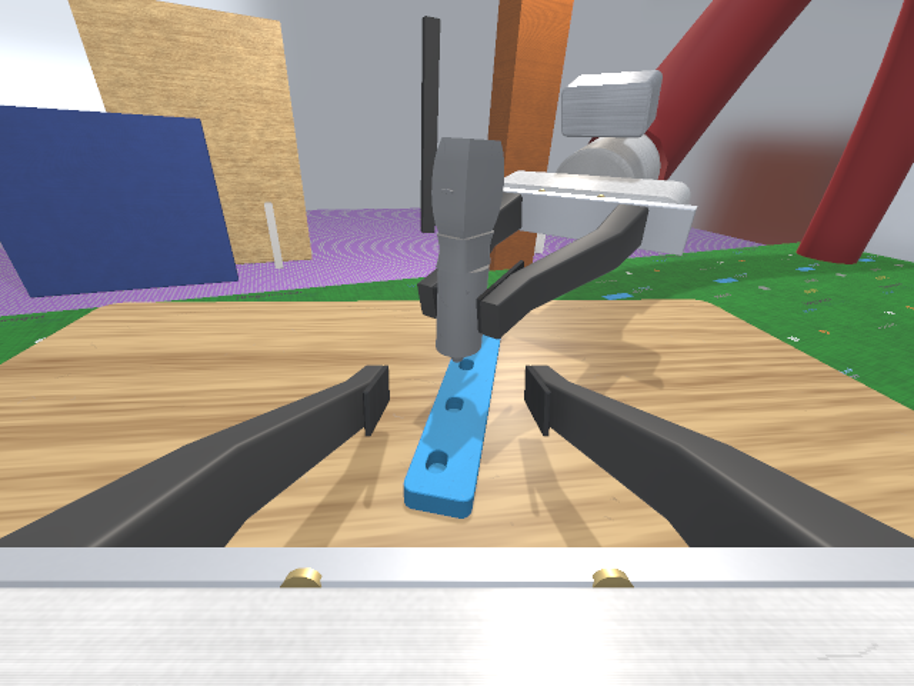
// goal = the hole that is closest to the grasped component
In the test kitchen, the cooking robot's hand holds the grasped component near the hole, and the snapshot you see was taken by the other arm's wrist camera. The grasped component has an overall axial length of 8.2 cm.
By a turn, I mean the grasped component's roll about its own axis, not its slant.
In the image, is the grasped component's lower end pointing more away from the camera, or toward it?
away
